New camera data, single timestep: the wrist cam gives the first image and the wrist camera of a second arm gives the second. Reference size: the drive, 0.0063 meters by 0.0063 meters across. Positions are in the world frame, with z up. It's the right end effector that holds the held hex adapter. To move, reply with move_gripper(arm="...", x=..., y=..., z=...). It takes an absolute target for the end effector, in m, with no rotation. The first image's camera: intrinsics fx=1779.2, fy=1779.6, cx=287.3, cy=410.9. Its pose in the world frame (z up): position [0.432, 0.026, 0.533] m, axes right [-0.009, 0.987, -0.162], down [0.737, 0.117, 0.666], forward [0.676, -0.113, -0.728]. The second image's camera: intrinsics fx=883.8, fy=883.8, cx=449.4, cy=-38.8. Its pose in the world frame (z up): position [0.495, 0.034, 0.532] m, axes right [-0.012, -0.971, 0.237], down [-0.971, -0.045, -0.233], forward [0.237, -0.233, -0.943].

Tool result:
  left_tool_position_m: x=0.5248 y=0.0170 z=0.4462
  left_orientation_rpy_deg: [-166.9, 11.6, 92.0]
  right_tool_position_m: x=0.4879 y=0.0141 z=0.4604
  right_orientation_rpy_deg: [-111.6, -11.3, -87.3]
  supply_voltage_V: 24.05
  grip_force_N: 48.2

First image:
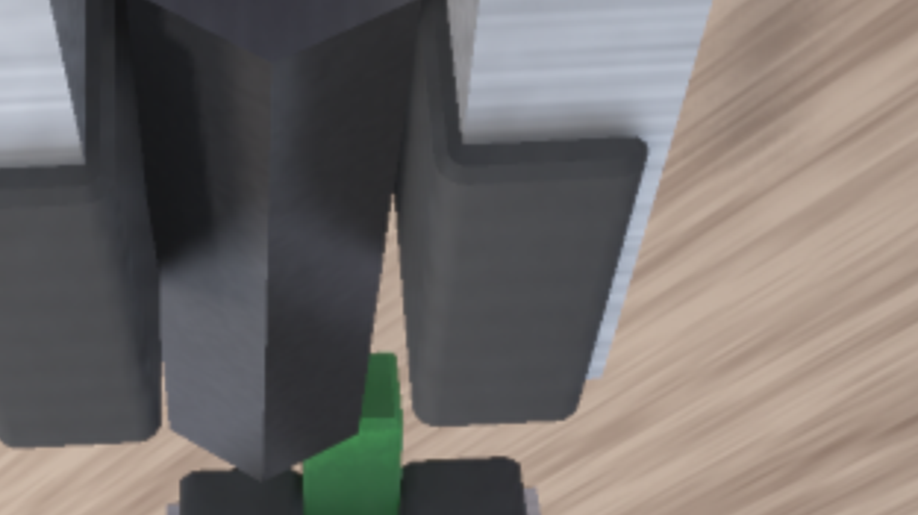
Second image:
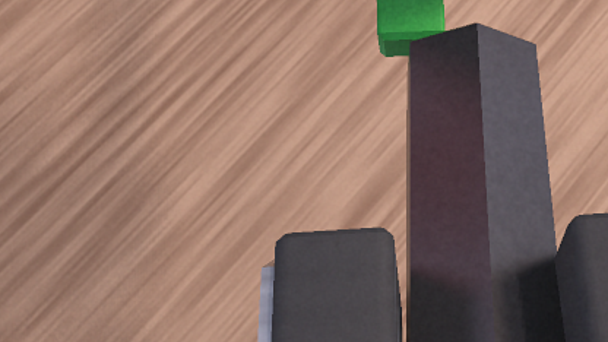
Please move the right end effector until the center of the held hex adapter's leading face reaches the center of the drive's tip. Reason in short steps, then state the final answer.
Now at x=0.4879 y=0.0141 z=0.4604
Move by x=0.0013 y=0.0051 z=-0.0022
x: 0.4879 + 0.0013 = 0.4892
y: 0.0141 + 0.0051 = 0.0192
z: 0.4604 - 0.0022 = 0.4582
So: move_gripper(arm="right", x=0.4892, y=0.0192, z=0.4582)
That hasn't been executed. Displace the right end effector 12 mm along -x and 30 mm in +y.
move_gripper(arm="right", x=0.4759, y=0.0441, z=0.4604)
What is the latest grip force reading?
48.2 N
